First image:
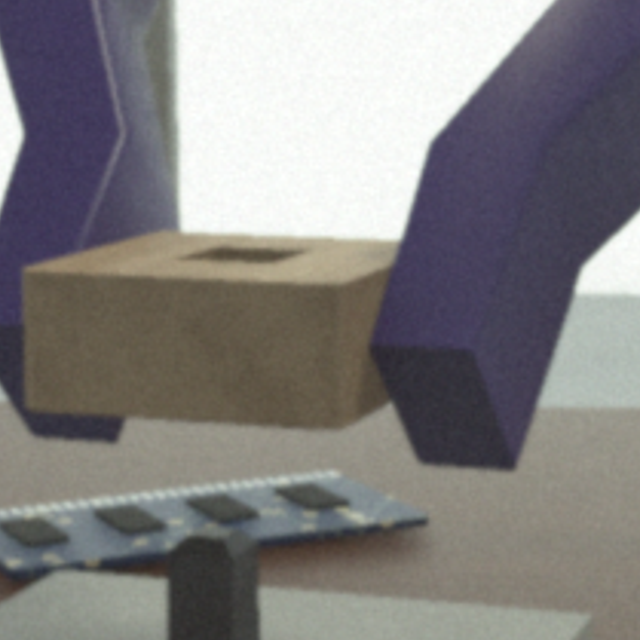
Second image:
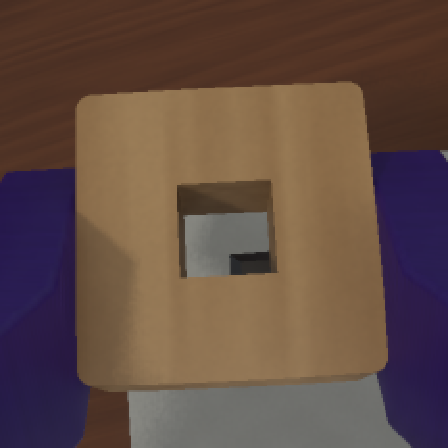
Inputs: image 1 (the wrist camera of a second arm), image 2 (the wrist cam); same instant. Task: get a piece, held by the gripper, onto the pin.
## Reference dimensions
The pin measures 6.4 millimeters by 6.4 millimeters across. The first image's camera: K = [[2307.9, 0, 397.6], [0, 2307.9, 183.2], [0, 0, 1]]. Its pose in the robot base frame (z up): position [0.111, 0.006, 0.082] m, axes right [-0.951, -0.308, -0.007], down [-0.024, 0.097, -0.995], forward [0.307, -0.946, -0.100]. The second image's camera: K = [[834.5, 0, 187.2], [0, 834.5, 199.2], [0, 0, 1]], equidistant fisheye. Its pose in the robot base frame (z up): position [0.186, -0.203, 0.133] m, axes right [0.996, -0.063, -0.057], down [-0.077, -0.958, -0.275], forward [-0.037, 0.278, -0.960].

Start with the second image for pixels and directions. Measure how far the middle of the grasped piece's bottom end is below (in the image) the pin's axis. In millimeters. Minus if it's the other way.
+0.2

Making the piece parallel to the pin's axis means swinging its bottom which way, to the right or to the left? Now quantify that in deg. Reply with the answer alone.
0 degrees

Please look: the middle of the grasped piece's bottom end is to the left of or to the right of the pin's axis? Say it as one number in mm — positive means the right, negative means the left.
-3.5

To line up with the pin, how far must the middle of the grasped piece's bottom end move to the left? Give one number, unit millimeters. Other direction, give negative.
-3.5

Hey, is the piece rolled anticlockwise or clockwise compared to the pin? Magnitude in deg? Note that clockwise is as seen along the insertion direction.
clockwise, 2 degrees

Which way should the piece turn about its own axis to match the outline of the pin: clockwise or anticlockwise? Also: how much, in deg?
anticlockwise, 2 degrees
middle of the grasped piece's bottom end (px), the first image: (246, 389)
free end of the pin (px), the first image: (212, 531)
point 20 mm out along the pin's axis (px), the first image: (209, 312)
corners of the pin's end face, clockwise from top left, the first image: (186, 535), (202, 525), (237, 528), (223, 537)
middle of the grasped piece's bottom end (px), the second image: (227, 254)
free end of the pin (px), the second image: (256, 274)
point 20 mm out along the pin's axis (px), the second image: (260, 238)
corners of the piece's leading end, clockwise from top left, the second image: (94, 137), (347, 123), (369, 379), (98, 392)
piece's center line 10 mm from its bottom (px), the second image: (226, 233)
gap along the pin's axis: 13.2 mm
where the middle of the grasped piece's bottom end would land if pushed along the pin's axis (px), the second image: (228, 276)
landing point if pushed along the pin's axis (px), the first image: (248, 534)

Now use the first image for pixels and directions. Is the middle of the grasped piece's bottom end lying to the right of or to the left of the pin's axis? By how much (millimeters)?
right, 3.2 mm

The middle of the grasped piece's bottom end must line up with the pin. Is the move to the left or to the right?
left
